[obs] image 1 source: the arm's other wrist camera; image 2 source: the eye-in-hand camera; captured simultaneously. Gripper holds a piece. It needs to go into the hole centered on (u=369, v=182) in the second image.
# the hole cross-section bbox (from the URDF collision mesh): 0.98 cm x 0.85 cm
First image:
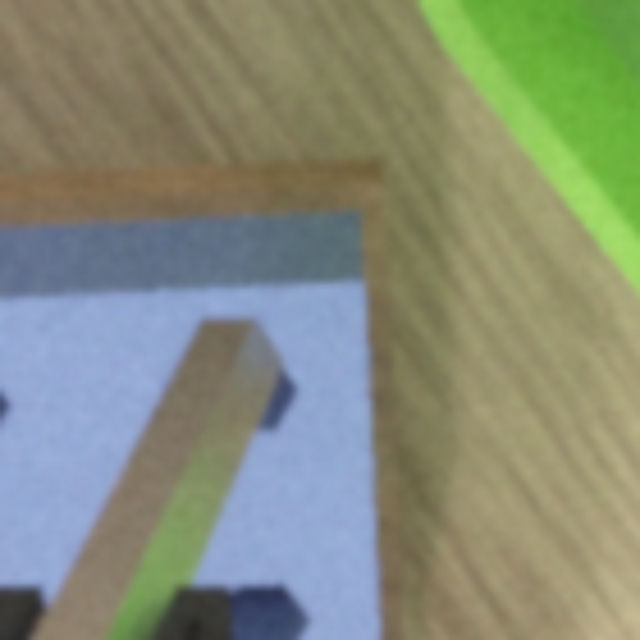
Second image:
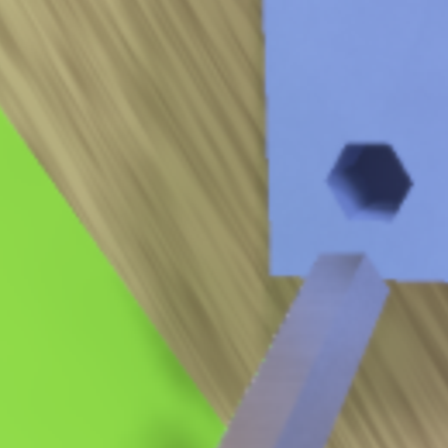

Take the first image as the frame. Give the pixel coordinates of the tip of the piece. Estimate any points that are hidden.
(232, 358)
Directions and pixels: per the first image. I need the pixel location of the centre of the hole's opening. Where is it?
(246, 392)
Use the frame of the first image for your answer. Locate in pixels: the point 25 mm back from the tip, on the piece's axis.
(181, 466)
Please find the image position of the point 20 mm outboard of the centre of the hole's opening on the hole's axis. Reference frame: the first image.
(242, 497)
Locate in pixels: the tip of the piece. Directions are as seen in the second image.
(345, 287)
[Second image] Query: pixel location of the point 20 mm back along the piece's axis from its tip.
(311, 358)
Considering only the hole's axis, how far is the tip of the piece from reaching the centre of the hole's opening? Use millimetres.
11 mm
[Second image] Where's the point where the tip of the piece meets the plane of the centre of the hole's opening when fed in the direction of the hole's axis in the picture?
(375, 264)
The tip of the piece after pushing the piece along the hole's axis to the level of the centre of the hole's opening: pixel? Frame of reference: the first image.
(234, 304)
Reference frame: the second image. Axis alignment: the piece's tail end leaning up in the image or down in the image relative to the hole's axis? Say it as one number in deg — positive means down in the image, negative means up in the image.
6.6
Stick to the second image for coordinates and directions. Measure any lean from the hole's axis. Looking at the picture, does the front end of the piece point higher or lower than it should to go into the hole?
higher
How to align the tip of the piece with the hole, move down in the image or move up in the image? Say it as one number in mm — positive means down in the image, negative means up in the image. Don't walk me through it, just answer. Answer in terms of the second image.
-9
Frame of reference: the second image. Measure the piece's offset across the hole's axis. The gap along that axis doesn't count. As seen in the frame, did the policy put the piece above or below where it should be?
Below
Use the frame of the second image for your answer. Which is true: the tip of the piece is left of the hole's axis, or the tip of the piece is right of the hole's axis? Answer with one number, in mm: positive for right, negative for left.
0
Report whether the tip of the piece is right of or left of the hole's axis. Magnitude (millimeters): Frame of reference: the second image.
0 mm
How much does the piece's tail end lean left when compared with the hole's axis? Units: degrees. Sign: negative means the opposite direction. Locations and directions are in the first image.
8.0
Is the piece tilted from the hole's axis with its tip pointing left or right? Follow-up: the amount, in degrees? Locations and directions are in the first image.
8.0° right
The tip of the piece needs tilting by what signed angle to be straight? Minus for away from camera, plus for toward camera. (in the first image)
+5.9°
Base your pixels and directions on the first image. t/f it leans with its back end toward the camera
true
